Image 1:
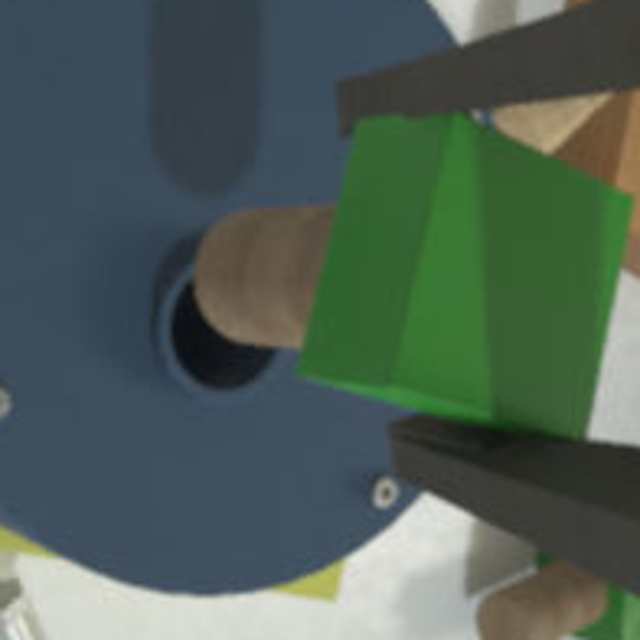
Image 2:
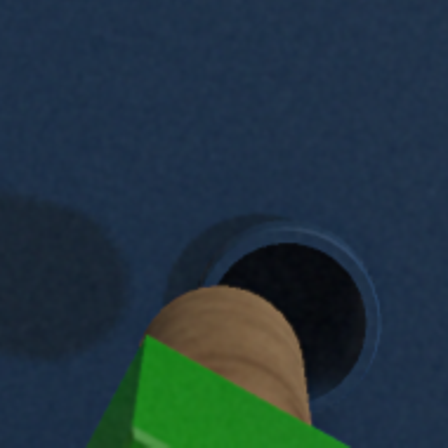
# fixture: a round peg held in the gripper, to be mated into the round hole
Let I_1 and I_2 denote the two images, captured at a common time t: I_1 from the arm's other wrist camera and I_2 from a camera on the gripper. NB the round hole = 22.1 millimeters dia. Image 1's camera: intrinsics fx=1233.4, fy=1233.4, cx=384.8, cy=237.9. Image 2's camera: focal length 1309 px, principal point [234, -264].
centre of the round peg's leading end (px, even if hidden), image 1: [249, 275]
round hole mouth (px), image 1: [227, 326]
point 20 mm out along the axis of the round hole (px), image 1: [290, 332]
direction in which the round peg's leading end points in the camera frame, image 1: [-0.60, 0.01, 0.80]
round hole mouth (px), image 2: [286, 323]
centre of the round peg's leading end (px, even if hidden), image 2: [219, 366]
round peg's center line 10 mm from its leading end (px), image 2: [218, 402]
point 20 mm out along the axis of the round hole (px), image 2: [294, 389]
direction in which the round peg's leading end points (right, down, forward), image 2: [-0.01, 0.04, 1.00]
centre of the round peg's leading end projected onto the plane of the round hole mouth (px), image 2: [219, 329]
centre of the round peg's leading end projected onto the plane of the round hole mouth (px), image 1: [213, 274]

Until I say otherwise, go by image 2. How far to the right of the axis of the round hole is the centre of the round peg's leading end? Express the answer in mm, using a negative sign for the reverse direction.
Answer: -9

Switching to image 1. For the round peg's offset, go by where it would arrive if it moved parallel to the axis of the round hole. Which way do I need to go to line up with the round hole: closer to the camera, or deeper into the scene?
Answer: Deeper into the scene.

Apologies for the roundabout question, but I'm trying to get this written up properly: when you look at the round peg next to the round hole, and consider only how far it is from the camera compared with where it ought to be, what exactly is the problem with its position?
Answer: It's too close to the camera
